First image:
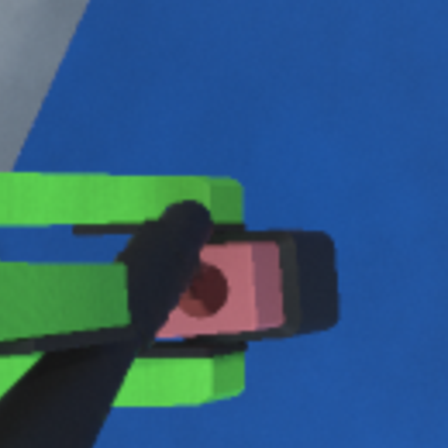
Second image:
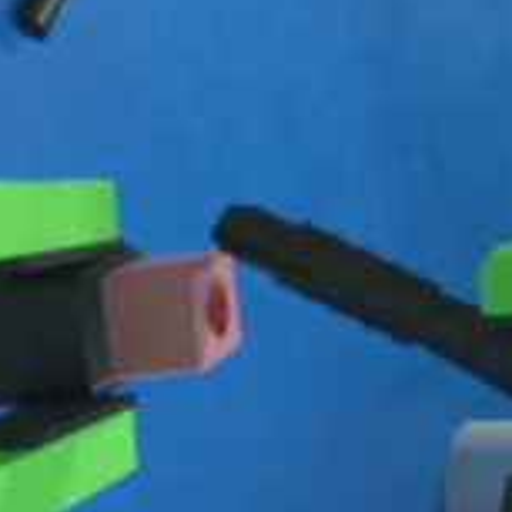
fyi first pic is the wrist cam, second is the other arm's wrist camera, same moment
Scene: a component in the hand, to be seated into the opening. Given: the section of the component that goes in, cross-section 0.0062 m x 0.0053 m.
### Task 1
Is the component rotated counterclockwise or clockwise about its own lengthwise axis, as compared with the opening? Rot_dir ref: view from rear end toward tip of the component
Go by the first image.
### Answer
counterclockwise
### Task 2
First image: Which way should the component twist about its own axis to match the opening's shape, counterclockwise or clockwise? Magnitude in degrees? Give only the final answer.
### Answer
clockwise, 23°
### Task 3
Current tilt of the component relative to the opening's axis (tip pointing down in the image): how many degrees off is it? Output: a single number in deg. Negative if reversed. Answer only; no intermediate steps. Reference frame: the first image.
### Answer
-32
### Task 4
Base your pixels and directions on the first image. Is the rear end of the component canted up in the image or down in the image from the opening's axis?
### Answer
down
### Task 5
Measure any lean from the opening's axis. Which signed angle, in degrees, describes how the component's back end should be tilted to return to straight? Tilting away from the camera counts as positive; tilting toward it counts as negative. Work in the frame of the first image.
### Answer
+2°
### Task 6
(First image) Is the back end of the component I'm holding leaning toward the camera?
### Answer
Yes.
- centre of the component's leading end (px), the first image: (194, 213)
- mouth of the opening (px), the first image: (200, 290)
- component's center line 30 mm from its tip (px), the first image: (73, 386)
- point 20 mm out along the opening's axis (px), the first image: (104, 298)
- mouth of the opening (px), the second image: (218, 307)
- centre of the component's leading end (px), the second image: (222, 220)
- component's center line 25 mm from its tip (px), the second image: (464, 334)
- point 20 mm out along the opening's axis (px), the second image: (434, 287)
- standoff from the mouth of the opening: 1.1 mm
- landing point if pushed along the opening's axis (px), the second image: (210, 221)
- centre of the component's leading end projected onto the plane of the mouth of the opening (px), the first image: (198, 214)
